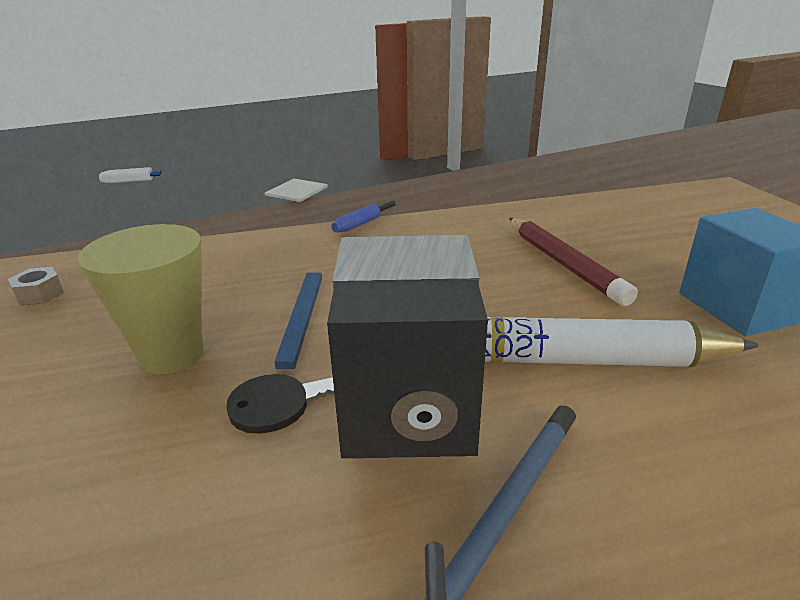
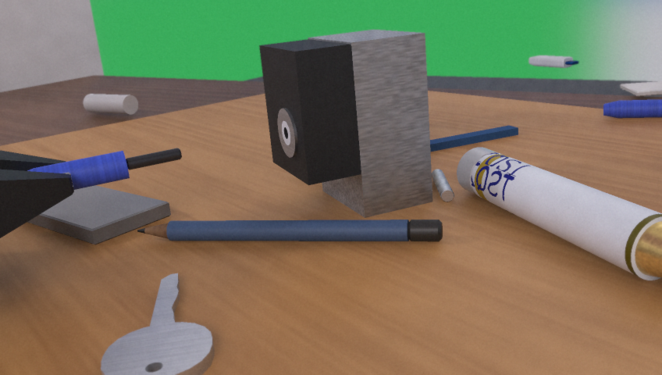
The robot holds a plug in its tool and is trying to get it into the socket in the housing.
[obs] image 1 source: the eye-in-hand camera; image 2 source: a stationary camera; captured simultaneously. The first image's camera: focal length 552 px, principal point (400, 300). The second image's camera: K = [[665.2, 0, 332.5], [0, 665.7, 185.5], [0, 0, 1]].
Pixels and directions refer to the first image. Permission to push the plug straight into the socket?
Yes. It's lined up and straight, so push it straight in.
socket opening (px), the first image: (424, 416)
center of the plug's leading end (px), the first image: (433, 545)
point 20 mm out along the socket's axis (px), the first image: (428, 476)
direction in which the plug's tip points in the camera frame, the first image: [0.01, -0.54, 0.84]
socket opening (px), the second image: (286, 133)
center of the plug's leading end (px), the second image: (180, 153)
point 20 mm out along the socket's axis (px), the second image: (231, 142)
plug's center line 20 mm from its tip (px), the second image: (119, 165)
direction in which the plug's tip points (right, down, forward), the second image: [0.92, -0.22, 0.33]
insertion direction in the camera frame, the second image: [0.91, -0.19, 0.36]
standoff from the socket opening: 37.9 mm
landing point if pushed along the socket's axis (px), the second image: (286, 134)
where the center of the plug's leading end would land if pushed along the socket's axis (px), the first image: (425, 418)
